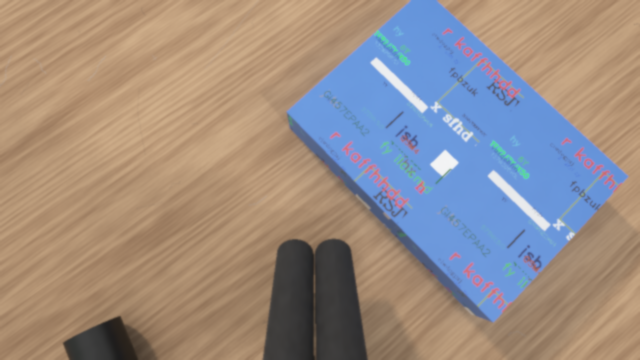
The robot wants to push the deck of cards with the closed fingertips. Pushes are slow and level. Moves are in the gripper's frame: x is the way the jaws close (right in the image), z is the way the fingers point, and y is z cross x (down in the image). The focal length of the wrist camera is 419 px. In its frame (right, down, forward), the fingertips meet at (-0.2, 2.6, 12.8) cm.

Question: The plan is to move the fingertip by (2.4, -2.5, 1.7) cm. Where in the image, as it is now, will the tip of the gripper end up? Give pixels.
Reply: (390, 168)

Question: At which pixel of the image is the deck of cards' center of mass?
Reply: (447, 150)

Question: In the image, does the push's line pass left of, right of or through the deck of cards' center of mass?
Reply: Left of it

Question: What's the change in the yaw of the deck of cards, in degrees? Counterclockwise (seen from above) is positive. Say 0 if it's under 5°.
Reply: -10
